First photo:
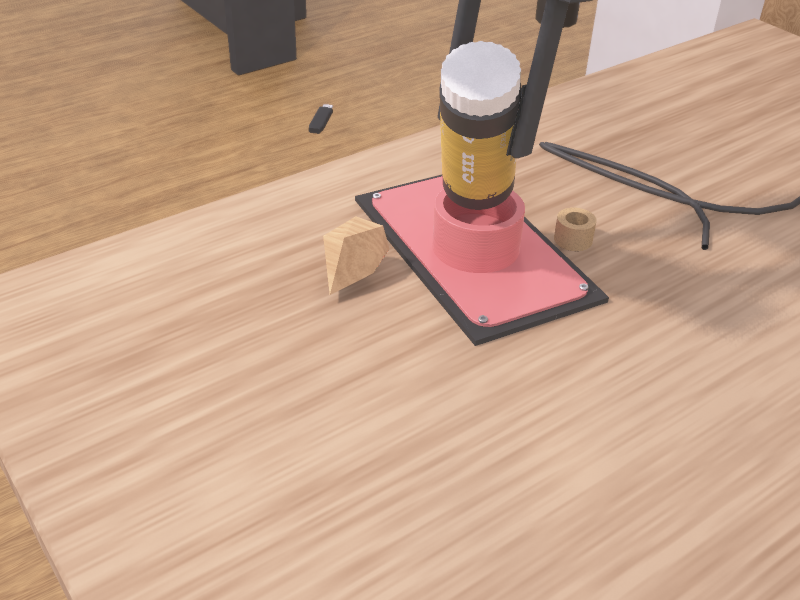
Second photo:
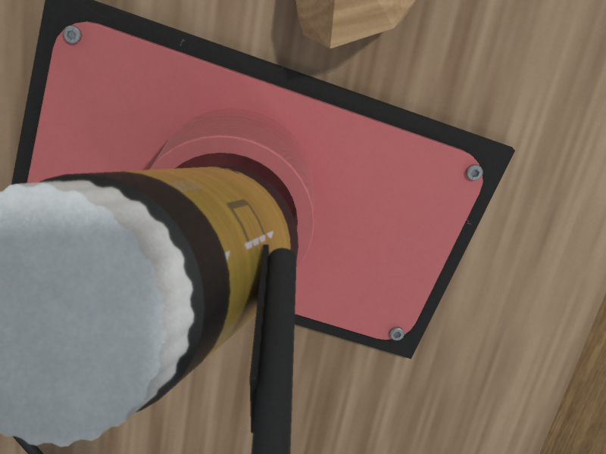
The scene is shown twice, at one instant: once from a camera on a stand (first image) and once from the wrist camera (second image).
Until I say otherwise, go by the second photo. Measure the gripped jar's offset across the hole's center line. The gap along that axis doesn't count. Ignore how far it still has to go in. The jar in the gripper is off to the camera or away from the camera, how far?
To the camera, 1 mm.
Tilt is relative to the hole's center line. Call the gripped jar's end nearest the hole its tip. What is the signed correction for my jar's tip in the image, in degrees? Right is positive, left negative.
-15°
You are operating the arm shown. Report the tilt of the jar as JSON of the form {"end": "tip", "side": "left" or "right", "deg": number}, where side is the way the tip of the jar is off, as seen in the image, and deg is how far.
{"end": "tip", "side": "right", "deg": 15}
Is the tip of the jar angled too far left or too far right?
Too far right
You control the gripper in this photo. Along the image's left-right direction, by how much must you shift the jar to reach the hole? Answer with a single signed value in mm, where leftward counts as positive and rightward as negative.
+2 mm
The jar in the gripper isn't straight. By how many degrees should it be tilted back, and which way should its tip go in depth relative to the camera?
15°, tip toward the camera
